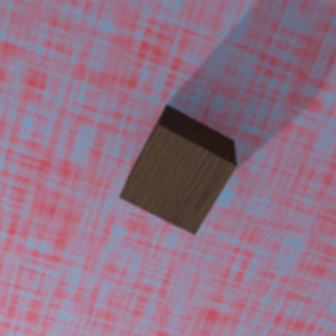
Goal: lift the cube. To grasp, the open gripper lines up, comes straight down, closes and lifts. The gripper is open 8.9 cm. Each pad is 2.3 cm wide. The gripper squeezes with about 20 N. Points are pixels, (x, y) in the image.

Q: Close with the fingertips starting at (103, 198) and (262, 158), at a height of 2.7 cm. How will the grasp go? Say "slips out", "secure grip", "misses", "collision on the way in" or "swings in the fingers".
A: secure grip
